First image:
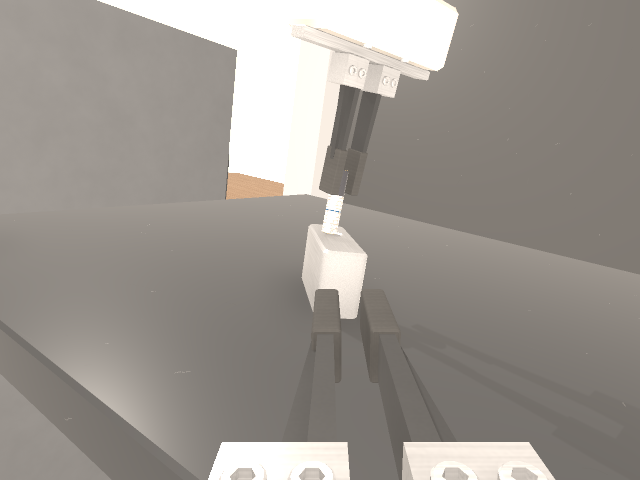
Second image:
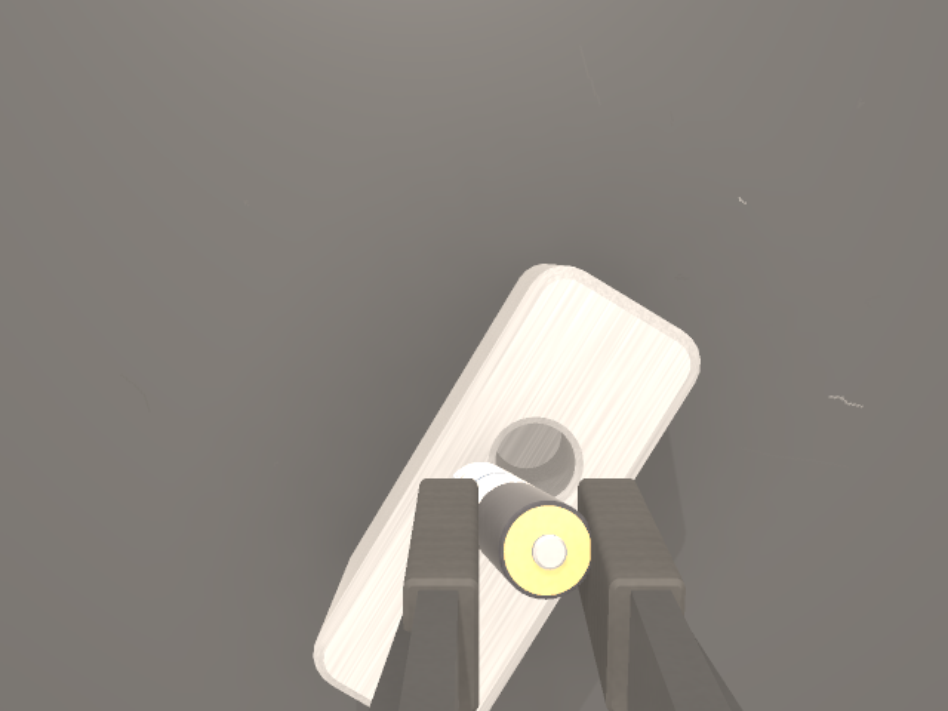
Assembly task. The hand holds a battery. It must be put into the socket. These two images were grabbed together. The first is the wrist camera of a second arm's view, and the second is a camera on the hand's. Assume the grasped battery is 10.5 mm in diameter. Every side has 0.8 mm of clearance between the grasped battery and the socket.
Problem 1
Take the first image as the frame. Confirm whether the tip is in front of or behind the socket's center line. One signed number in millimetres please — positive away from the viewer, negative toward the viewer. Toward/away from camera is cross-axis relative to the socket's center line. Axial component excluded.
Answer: -9.0

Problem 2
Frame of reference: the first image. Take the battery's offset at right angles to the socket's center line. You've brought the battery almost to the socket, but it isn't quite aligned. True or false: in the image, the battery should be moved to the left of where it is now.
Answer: False

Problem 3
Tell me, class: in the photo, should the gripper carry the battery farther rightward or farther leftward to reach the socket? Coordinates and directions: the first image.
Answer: It should carry it farther rightward.

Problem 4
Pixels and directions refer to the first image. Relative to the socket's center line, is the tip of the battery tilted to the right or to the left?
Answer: Left

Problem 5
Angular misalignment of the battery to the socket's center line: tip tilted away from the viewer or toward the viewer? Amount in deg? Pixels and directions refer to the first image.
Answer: 11° toward

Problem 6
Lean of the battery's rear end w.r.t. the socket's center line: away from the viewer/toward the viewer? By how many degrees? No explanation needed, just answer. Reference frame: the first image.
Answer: 11° away

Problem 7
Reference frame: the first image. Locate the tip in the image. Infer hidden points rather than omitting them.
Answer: [328, 233]

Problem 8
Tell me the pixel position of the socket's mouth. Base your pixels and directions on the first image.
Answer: [333, 233]

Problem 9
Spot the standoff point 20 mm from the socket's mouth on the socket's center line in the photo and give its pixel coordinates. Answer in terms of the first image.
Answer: [337, 206]

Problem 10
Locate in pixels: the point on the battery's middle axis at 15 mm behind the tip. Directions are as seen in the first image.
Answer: [333, 211]

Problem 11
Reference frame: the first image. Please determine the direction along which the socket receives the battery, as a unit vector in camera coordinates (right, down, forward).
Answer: [-0.14, 0.96, 0.24]

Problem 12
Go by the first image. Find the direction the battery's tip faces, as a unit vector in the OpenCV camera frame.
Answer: [-0.19, 0.98, 0.06]

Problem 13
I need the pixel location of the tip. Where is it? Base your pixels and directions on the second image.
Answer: [480, 497]

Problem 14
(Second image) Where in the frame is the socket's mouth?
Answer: [535, 464]

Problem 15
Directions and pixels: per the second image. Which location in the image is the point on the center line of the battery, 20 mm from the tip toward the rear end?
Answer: [505, 517]

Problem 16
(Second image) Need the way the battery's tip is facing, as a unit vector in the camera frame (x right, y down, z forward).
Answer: [-0.16, 0.01, 0.99]

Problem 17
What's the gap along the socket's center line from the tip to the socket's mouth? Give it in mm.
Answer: 2.0 mm

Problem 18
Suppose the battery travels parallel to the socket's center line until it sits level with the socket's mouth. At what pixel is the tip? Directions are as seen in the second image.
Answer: [480, 493]

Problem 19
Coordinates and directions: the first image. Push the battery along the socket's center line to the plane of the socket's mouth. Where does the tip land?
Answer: [328, 236]
